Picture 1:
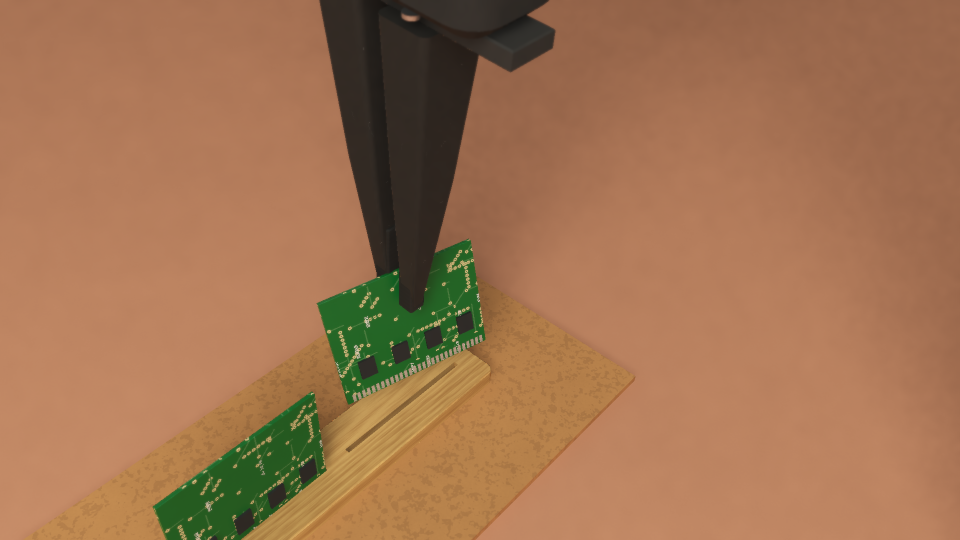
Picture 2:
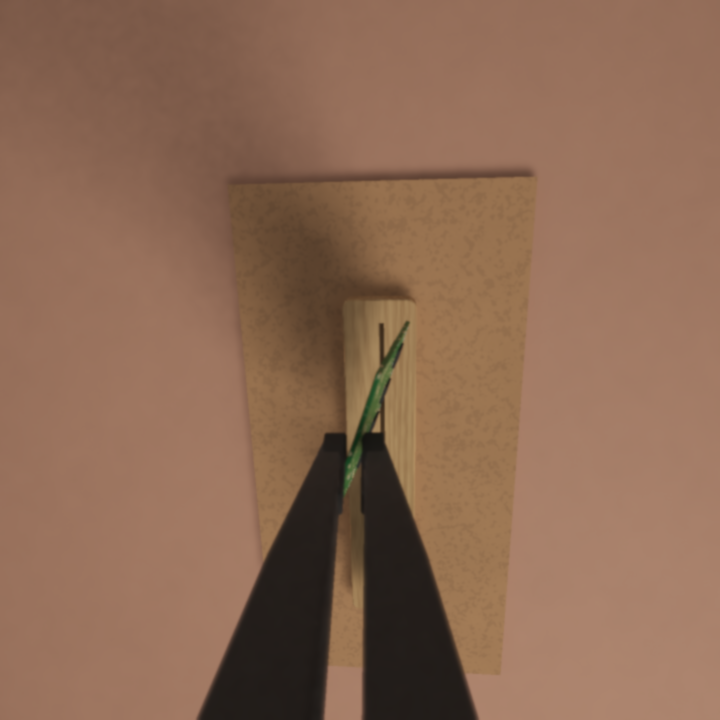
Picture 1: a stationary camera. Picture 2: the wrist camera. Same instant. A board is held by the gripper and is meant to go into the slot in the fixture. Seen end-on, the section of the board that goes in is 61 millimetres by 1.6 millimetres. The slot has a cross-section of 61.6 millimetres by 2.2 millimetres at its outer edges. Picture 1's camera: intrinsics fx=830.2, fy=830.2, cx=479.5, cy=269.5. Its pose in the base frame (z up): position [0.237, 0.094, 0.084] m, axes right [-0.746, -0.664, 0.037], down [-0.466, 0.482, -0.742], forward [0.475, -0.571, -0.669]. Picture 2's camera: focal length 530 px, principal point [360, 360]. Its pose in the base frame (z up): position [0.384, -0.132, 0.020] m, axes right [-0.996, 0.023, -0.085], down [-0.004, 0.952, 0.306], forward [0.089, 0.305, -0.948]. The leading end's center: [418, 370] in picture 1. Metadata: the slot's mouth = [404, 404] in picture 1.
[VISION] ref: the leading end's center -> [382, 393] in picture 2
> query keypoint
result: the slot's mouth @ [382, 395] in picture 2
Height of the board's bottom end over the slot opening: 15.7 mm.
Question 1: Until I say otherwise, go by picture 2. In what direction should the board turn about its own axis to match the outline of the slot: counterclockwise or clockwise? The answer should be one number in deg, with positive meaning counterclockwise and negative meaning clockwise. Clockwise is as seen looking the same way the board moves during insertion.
19
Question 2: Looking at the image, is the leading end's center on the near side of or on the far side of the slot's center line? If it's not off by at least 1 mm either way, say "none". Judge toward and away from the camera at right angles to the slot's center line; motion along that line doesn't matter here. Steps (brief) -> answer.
Picture 2: leading end at [382, 393], slot at [382, 395]
Picture 1: leading end at [418, 370], slot at [404, 404]
Let g be the gap along the axis, d the offset away from picture 2's camera, and s the offset to the right in picture 2
s ≈ 0.1 mm
In picture 2 it looks -1.0 mm out along the axis: 0.37 g + 0.93 d = -1.0
In picture 1 it looks 13.1 mm out along the axis: 0.63 g - 0.45 d - 0.63 s = 13.1
Solving: g = 15.7 mm, d = -7.3 mm
So: Near side
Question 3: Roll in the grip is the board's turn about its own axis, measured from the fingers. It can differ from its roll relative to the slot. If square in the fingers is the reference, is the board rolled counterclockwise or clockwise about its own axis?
Clockwise
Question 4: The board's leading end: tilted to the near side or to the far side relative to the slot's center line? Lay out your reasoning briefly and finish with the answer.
If it were straight, the board would be seen about 22° from end-on
It's seen about 27° from end-on
Its back end leans 27 - 22 = 5° to the far side, so its leading end points to the near side
So: Near side
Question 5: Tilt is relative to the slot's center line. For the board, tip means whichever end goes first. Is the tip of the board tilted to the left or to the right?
The tip is tilted to the right.
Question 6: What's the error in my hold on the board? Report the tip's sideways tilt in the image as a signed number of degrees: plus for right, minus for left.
9°
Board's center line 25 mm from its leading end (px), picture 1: [407, 323]
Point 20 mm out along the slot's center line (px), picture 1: [403, 372]
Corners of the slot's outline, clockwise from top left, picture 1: [345, 448], [453, 362], [457, 365], [349, 451]
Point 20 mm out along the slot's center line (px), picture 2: [379, 415]
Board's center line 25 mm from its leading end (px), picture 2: [367, 423]
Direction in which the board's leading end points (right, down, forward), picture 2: [0.24, -0.35, 0.91]
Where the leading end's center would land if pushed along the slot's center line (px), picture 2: [384, 379]
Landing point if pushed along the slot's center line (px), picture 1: [418, 396]
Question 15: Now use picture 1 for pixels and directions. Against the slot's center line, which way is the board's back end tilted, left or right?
Left
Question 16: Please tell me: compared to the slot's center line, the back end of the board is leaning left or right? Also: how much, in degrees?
8° left
